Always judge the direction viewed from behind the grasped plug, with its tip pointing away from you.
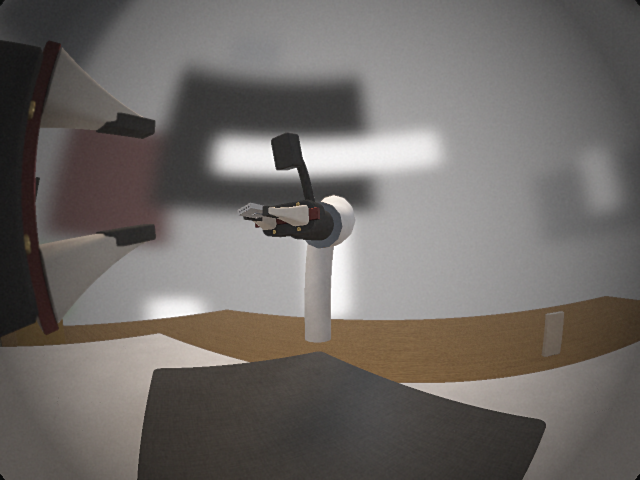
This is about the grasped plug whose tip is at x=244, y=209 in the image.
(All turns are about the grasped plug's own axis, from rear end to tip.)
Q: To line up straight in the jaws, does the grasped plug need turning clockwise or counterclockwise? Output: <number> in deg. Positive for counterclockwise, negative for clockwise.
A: 14.3
